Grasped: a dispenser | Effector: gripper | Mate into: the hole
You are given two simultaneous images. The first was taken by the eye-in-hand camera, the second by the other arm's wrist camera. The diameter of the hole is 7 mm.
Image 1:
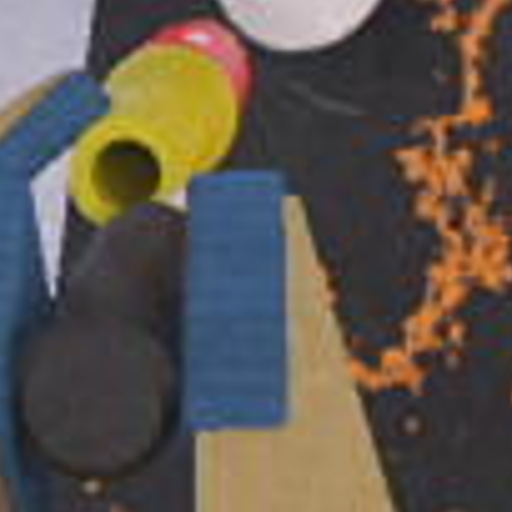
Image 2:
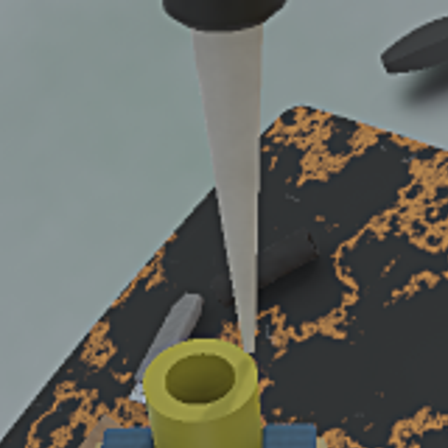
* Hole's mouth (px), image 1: [126, 174]
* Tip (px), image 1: [181, 192]
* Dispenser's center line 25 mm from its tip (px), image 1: [162, 235]
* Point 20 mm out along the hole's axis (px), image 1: [105, 204]
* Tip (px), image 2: [249, 349]
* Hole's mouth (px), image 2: [200, 378]
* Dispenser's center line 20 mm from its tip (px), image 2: [236, 181]
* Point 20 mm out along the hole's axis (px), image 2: [178, 213]
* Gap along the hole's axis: 1 mm
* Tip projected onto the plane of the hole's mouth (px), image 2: [250, 356]
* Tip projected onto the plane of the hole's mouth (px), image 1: [181, 190]

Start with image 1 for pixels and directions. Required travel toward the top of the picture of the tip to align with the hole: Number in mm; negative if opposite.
2

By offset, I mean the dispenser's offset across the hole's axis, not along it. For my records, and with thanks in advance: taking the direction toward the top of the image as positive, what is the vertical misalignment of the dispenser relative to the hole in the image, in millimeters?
-2 mm

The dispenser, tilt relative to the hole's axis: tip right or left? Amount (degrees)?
0.0°

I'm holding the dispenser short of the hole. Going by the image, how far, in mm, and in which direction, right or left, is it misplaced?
5 mm, right

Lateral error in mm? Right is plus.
5 mm

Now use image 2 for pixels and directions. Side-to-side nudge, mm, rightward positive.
-5 mm

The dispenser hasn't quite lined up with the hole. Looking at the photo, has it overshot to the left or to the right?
It has overshot to the right.

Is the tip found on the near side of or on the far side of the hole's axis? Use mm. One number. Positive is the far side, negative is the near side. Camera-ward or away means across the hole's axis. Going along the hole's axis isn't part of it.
2

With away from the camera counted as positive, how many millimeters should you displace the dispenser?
-2 mm
